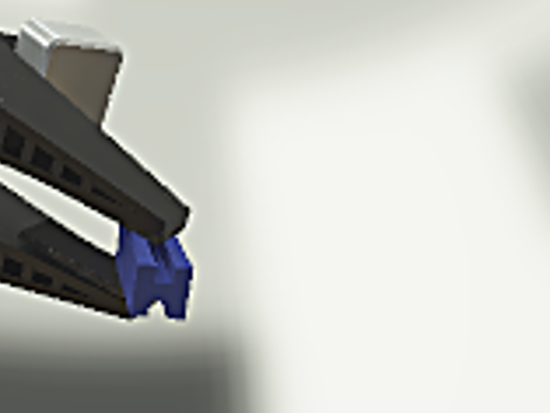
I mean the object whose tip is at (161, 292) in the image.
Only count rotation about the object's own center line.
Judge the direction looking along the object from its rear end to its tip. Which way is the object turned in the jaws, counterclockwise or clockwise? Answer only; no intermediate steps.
clockwise
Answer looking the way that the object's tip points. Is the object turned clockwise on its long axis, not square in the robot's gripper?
yes
